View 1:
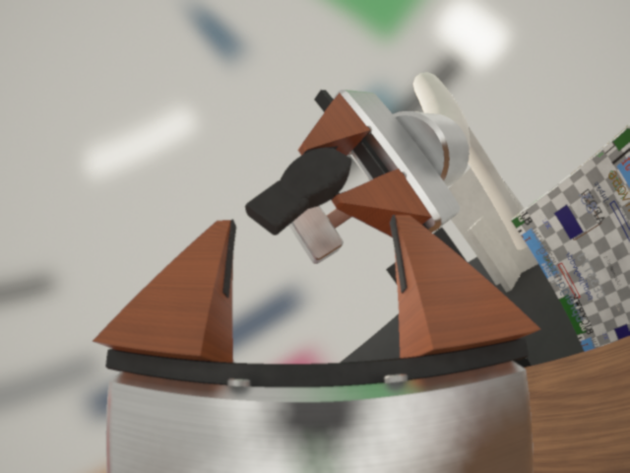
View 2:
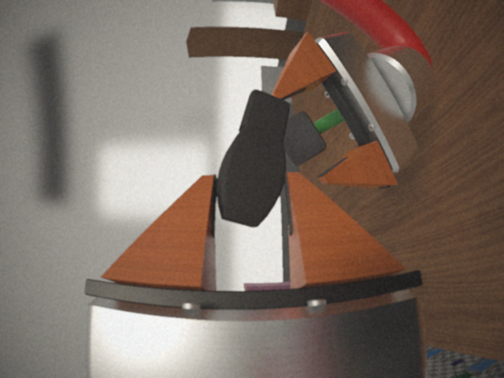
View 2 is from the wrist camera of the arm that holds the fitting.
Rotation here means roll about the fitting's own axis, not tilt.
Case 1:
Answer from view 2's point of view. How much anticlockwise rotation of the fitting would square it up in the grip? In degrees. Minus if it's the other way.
19
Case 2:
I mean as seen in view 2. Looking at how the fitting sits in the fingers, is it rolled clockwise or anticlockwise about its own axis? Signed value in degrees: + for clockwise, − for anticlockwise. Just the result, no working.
19
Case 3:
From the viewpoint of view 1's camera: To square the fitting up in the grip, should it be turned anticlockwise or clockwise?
Clockwise
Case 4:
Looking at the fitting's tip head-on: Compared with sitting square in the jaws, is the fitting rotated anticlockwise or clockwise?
Anticlockwise
